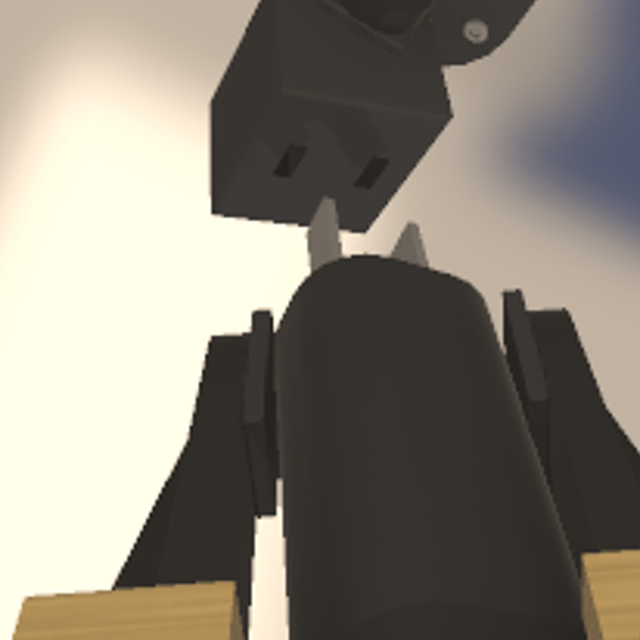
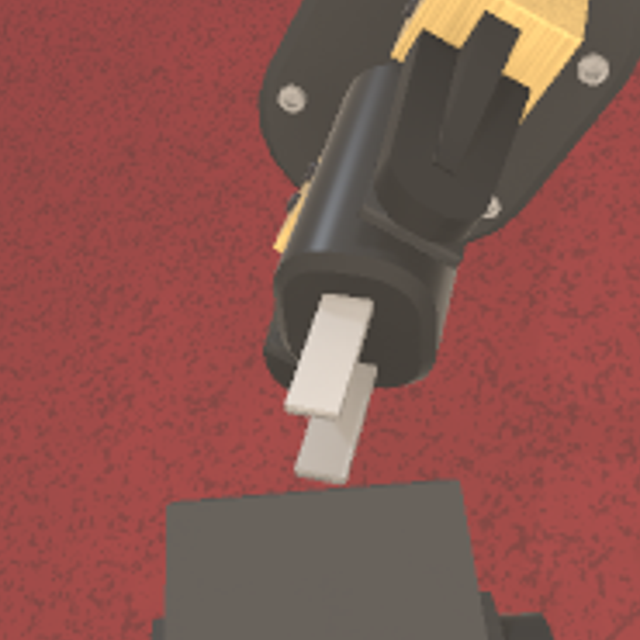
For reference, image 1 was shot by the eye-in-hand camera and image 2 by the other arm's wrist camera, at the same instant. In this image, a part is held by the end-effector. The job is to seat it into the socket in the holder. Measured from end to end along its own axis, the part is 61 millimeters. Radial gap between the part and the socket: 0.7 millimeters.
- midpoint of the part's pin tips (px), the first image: (361, 226)
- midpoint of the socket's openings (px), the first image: (331, 167)
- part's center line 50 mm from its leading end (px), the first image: (430, 582)
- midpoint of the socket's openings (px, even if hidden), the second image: (323, 534)
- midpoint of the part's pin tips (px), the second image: (315, 448)
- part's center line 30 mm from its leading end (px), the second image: (372, 266)
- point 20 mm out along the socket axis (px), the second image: (310, 381)
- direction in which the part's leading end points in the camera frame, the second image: [-0.27, 0.66, -0.70]
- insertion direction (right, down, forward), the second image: [0.07, 0.76, -0.64]
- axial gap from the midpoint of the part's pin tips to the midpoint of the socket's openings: 8.9 mm
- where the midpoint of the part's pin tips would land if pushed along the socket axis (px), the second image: (321, 521)
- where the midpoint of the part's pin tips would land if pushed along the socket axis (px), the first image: (354, 171)
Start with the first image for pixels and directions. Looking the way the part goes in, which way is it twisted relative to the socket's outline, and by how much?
Clockwise, 3.2°
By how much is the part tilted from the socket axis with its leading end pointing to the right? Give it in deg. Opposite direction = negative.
-1.8
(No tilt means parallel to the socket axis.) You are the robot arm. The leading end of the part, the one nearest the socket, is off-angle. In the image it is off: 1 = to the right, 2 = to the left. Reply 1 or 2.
2
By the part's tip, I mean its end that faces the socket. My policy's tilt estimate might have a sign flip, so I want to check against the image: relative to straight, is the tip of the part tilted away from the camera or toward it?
The tip is tilted away from the camera.
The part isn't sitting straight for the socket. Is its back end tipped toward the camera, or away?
Toward
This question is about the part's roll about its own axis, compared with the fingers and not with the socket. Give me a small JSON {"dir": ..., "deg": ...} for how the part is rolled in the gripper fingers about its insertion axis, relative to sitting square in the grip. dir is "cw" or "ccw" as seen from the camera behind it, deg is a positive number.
{"dir": "cw", "deg": 28.0}
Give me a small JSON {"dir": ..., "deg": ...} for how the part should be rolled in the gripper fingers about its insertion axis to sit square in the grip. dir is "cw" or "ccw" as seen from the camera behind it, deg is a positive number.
{"dir": "ccw", "deg": 28.0}
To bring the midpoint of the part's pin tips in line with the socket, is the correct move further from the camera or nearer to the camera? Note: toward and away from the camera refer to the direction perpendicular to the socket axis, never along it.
nearer
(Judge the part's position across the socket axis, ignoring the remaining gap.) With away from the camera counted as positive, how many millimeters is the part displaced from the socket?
1.8 mm
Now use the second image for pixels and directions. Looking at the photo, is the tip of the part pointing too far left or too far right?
It's pointing too far left.
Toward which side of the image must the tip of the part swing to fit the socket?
Right
